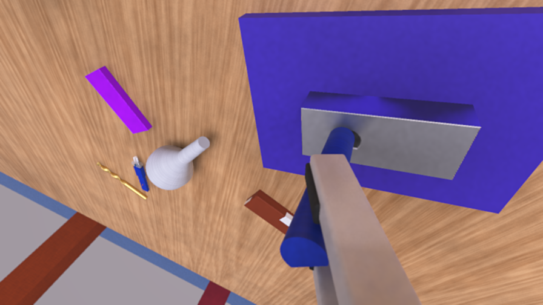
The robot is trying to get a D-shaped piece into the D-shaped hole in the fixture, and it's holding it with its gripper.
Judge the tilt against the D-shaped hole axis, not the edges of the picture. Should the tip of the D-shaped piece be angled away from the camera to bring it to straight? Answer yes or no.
no
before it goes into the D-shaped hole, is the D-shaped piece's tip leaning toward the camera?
no
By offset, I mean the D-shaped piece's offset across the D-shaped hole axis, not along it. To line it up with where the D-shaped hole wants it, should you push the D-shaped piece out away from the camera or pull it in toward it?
Push out
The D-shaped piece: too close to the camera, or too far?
Too close
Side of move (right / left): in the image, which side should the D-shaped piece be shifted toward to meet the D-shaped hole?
Right
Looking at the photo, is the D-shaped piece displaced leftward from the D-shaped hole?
Yes
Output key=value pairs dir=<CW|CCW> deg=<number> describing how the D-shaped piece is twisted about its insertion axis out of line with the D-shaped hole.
dir=CCW deg=27
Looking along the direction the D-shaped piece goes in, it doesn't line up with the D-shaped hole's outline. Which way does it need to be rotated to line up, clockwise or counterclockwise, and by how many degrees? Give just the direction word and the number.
clockwise 27
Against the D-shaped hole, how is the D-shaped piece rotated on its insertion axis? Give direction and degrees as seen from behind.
Anticlockwise 27°
